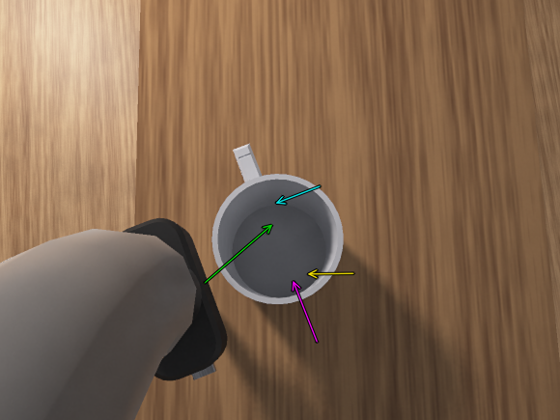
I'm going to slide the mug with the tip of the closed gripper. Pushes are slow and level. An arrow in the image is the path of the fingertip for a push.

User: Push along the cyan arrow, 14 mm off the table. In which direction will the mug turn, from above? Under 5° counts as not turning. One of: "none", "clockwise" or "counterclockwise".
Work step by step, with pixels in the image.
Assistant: The push goes from (319, 186) to (276, 202).
In the image, it goes mostly left.
The center of mass is at (275, 238). Projected to the push's height, it's at (276, 242).
The push's line passes above the center of mass.
Pushing left, above the center of mass, turns it counterclockwise.
Answer: counterclockwise
